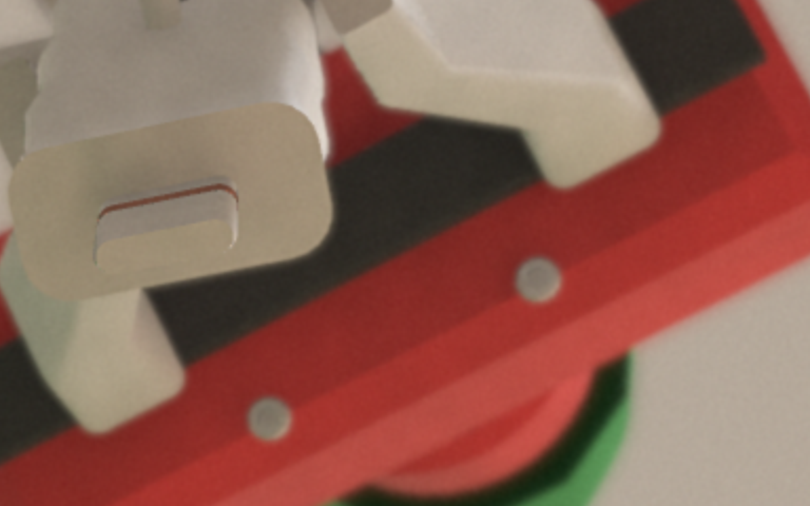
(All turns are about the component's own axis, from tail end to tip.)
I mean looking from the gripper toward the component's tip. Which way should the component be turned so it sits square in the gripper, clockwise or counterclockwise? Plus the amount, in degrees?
clockwise, 17°
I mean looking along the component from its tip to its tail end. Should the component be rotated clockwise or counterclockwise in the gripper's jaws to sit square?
counterclockwise
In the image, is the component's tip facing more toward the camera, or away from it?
toward
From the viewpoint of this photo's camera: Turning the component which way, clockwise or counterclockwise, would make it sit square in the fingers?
counterclockwise
